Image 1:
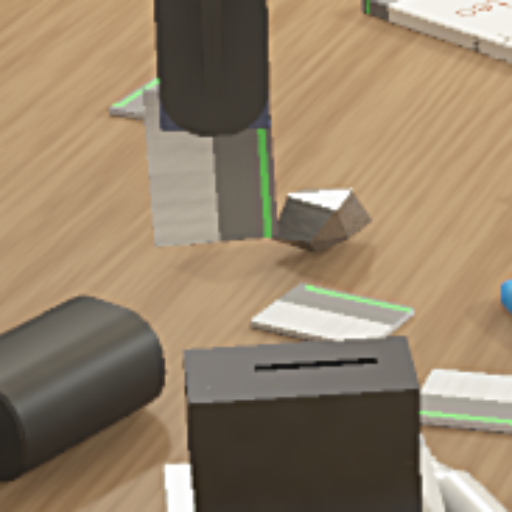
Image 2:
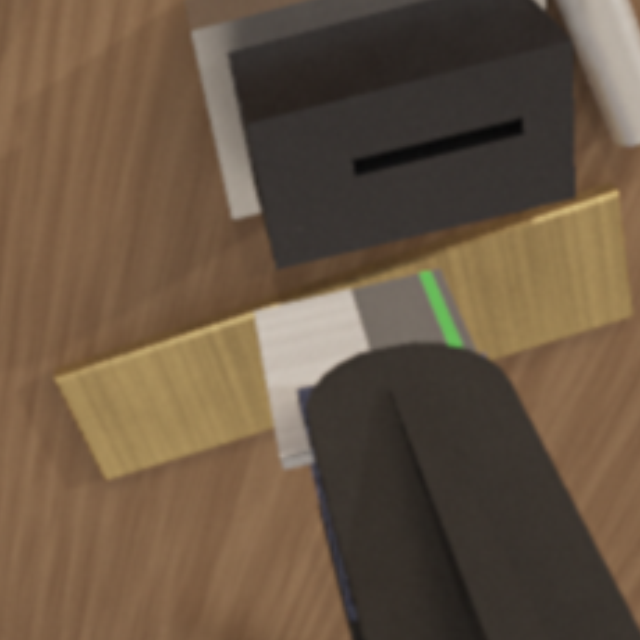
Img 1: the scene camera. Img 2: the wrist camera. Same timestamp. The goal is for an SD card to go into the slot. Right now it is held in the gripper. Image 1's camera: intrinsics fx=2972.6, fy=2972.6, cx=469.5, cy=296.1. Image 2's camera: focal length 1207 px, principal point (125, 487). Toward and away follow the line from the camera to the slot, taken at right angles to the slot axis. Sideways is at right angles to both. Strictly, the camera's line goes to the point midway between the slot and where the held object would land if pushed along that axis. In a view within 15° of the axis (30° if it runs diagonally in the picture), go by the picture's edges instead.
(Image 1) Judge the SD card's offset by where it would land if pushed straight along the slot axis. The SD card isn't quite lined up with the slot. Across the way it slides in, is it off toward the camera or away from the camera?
toward

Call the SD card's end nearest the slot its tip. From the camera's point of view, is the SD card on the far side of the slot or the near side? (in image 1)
The near side

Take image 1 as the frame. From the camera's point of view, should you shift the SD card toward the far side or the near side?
The far side

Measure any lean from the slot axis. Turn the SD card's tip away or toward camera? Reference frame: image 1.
away

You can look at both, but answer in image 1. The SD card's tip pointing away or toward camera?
toward

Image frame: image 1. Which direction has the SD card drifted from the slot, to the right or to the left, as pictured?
It has drifted to the left.

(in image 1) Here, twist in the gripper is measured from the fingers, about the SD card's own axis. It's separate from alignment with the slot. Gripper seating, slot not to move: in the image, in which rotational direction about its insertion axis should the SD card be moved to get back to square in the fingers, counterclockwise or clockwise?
Clockwise
